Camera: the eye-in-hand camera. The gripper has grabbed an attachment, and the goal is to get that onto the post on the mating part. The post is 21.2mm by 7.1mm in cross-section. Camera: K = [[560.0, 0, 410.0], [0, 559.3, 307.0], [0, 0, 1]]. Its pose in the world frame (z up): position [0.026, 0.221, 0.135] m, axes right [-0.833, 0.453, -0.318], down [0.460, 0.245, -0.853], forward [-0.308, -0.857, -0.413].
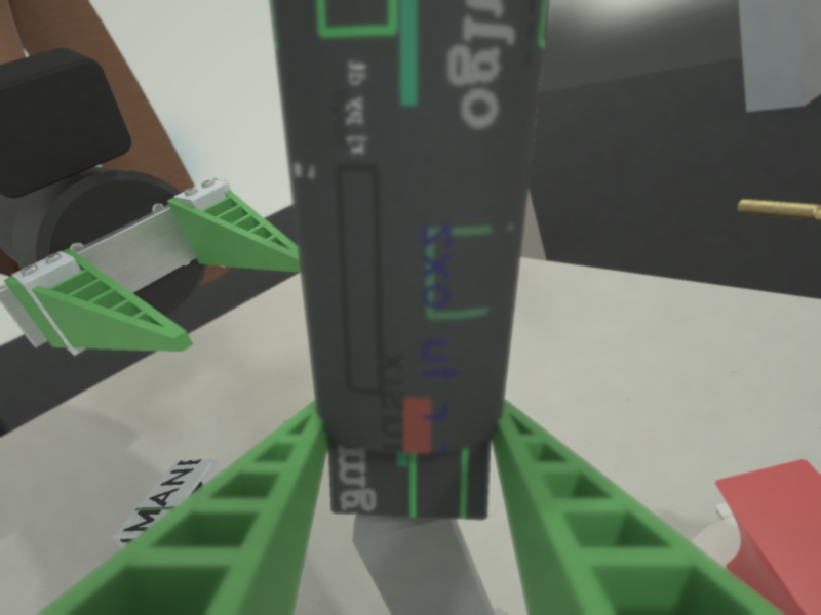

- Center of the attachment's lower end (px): (410, 492)
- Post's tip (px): (397, 511)
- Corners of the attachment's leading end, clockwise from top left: (344, 468), (483, 473), (488, 521), (329, 514)
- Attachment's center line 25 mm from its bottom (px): (410, 378)
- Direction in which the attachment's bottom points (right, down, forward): [0.00, 0.96, 0.28]
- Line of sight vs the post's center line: 48°
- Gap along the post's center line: 6.4 mm
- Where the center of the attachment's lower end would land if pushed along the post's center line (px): (420, 514)
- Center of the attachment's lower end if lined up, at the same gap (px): (387, 489)

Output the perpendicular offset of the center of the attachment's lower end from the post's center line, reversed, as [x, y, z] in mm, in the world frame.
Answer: [3.4, -4.7, 0.0]

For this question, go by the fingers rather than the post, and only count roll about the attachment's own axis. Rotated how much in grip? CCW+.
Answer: -4°

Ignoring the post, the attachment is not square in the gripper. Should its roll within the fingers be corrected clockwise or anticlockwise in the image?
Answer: Anticlockwise

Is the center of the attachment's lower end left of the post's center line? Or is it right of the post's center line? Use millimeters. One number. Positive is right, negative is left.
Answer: 4.2

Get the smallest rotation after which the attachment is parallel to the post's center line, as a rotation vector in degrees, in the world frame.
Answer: [0, 21, 0]

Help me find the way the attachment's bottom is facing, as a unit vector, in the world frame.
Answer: [0.35, -0.01, -0.94]

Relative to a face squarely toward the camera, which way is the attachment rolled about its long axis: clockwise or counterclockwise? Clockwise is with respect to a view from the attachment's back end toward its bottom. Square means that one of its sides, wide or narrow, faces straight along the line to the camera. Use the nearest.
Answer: Clockwise

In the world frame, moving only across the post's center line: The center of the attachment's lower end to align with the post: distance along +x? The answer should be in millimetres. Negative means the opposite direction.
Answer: 3.4

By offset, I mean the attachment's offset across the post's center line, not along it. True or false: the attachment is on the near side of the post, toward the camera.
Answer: True

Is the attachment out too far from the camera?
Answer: No

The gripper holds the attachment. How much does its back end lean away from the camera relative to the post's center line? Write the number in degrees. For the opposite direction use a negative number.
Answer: 3

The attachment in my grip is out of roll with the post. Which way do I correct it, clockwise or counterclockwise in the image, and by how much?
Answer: Counterclockwise, by 4°.
